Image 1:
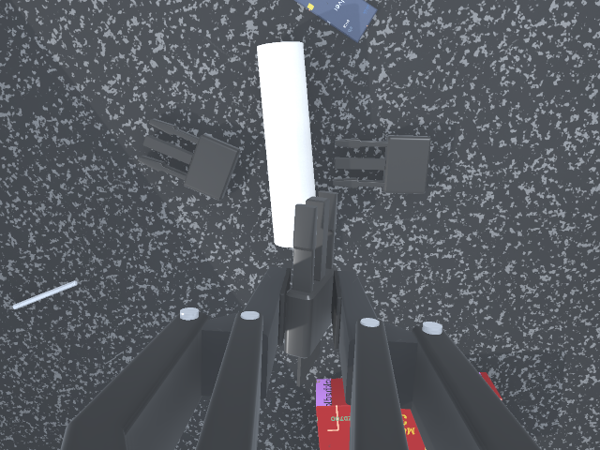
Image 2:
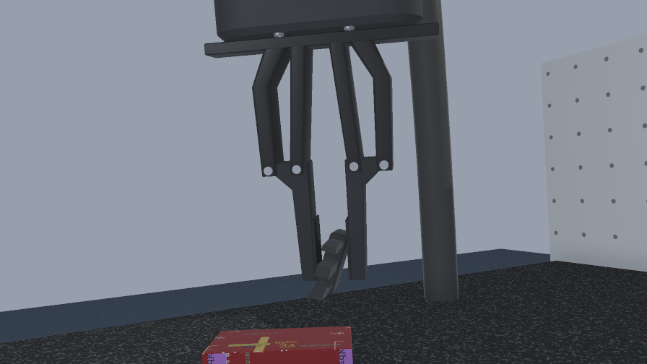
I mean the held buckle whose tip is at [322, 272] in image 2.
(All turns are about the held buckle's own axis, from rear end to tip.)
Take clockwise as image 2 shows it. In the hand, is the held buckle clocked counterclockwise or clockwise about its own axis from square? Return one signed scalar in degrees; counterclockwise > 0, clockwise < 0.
-18
